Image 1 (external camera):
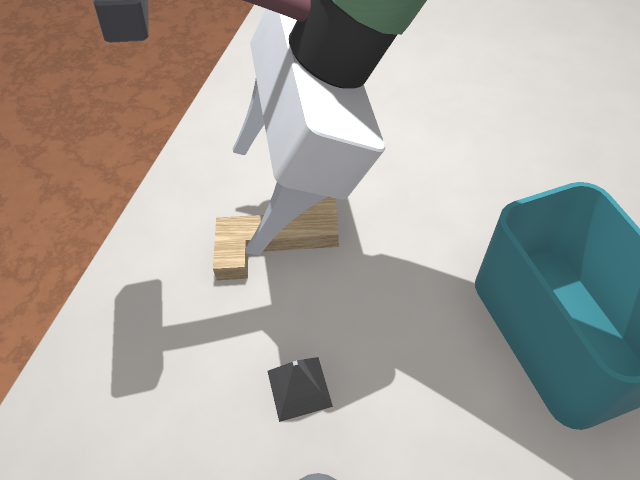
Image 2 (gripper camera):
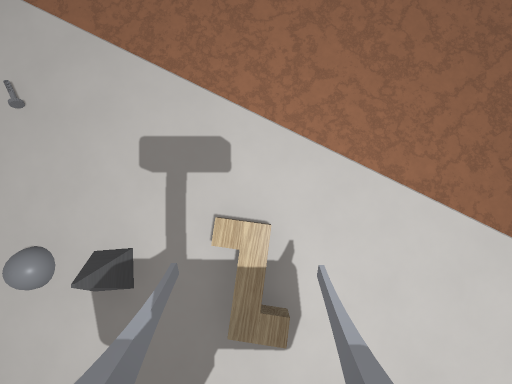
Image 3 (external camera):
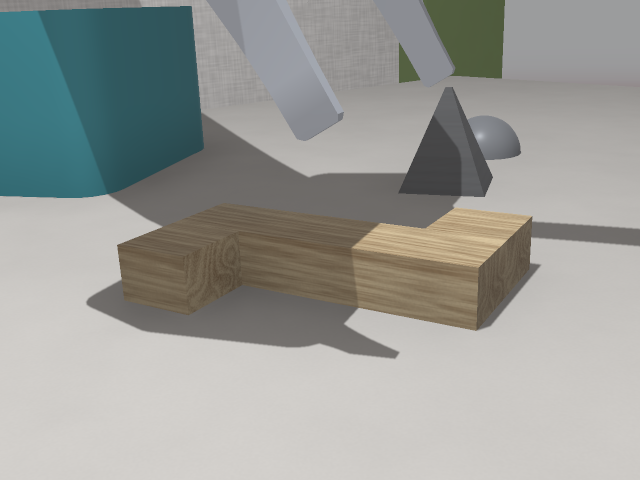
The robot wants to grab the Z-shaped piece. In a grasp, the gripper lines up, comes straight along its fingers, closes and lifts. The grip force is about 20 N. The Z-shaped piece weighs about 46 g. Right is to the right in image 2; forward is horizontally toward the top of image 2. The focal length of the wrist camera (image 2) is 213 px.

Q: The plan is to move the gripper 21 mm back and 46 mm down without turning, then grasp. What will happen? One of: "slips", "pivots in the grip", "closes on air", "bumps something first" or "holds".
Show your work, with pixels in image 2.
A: Open fingertips: (196, 277) and (305, 279)
Their height above the table: 14 mm
Way in: clear.
The fingers overlap it by 9 mm from their tips.
Width at the pads: 27 mm
Once gripped, the pads press on it about 5° from head-on.
Weight: about 46 g
Center of mass: (250, 277)
The pads can hold that.
Answer: holds
